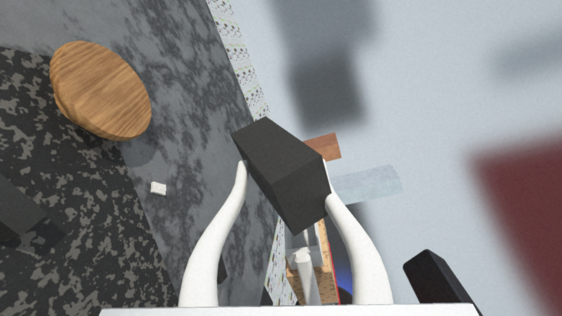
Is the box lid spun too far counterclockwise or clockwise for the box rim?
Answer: Counterclockwise

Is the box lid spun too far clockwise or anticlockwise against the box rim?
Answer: anticlockwise

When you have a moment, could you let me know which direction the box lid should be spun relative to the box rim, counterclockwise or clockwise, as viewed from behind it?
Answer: Clockwise

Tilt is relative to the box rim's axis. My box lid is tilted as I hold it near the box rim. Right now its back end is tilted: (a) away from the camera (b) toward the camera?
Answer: a

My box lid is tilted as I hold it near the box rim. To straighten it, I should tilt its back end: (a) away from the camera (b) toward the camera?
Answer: b

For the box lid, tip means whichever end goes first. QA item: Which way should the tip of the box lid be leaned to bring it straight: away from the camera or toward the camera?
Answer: The tip should be leaned 6° away from the camera.

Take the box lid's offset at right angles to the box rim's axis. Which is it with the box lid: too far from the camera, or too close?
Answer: Too close to the camera, 4.5 mm.

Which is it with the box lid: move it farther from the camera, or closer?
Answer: Move it farther from the camera, 4.5 mm.

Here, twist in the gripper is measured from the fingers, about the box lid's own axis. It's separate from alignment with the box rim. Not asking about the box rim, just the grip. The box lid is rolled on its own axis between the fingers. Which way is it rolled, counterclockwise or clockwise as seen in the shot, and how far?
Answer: Counterclockwise, 26°

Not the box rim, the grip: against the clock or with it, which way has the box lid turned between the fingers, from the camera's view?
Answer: against

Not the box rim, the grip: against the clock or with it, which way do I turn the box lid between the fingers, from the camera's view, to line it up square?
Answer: with

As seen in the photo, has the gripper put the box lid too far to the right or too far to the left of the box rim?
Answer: It has put it too far to the left.

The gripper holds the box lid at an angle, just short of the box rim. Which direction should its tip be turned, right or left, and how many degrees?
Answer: Left, 3 degrees
